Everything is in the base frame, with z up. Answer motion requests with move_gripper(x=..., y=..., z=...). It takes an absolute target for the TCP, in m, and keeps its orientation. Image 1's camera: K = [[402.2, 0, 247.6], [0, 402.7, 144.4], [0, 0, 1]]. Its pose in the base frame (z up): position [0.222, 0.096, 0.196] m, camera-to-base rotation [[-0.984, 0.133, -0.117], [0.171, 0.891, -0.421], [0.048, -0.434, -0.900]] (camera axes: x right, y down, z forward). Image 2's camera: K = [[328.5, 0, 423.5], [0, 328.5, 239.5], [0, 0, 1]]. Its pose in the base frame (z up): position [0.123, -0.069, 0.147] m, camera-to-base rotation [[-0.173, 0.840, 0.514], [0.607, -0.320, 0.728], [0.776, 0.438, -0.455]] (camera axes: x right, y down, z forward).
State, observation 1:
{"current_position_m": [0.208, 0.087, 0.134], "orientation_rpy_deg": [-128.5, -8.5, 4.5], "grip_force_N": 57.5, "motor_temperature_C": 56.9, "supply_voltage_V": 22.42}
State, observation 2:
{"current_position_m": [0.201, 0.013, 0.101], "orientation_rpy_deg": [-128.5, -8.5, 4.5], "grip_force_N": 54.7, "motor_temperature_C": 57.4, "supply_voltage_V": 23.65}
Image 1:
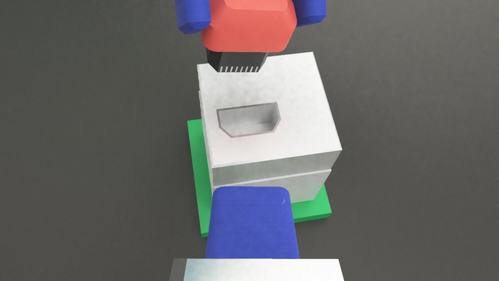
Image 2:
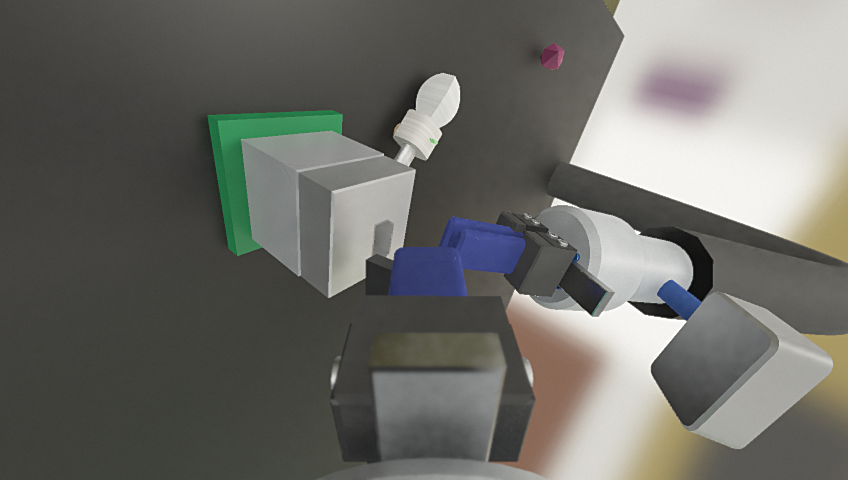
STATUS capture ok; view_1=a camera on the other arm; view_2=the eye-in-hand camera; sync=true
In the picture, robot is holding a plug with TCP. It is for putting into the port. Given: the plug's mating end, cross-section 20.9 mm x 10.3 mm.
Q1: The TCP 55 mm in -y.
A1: move_gripper(x=0.201, y=-0.042, z=0.101)
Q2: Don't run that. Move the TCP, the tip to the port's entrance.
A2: move_gripper(x=0.198, y=0.031, z=0.088)
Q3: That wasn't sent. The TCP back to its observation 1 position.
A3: move_gripper(x=0.208, y=0.087, z=0.134)
